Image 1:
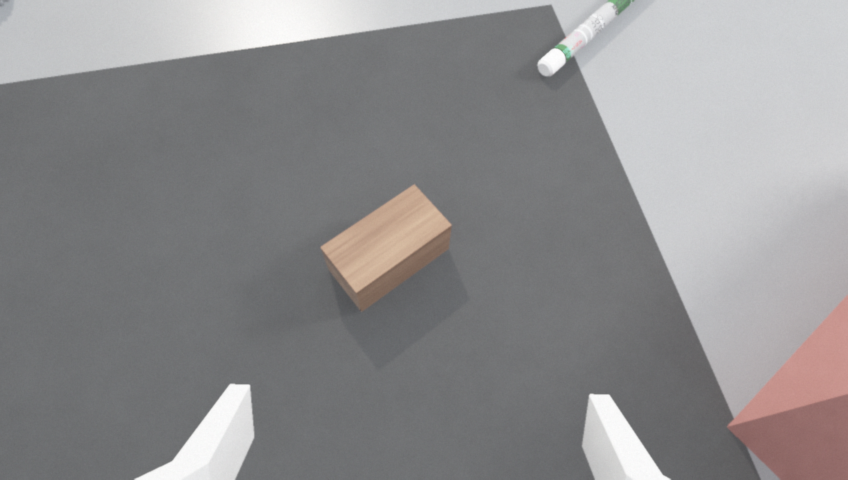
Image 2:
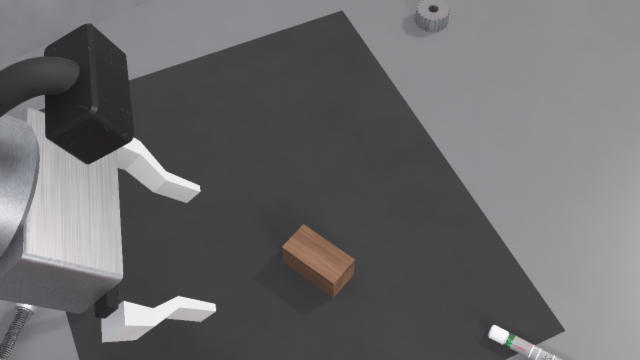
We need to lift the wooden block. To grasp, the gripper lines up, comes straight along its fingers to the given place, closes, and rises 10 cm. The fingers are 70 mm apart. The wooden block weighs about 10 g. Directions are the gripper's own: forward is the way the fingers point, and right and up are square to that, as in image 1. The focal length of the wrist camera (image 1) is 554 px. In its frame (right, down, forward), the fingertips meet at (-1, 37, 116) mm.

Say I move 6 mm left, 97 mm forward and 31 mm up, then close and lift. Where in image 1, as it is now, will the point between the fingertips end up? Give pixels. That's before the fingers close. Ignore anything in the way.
(407, 173)

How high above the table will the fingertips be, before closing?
23 mm

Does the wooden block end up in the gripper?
No
